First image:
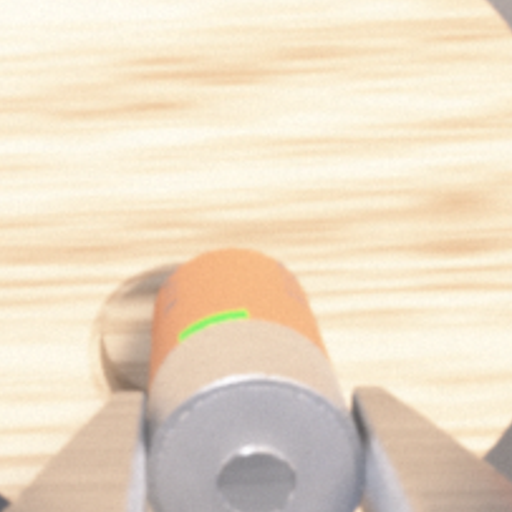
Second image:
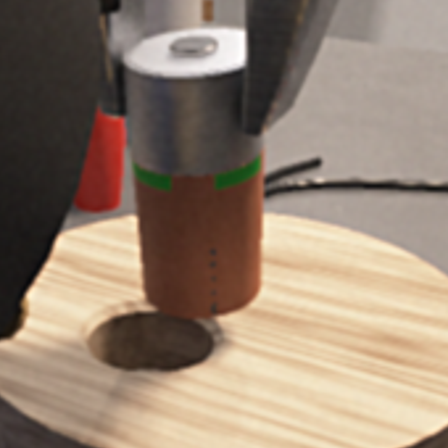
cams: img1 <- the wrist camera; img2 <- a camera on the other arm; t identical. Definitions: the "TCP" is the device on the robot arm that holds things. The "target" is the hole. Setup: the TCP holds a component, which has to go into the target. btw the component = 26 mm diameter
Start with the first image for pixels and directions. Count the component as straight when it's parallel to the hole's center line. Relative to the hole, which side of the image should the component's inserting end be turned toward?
Left
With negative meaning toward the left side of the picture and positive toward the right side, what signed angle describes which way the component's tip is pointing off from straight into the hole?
+3°
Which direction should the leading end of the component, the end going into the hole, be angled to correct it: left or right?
left
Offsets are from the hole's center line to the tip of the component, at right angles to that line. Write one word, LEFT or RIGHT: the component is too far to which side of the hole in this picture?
RIGHT
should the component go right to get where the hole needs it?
no
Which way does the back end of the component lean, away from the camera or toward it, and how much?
Away from the camera, 6 degrees.
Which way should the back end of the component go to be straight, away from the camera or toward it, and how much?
Toward the camera, 6 degrees.
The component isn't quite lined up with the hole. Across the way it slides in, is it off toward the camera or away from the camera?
toward
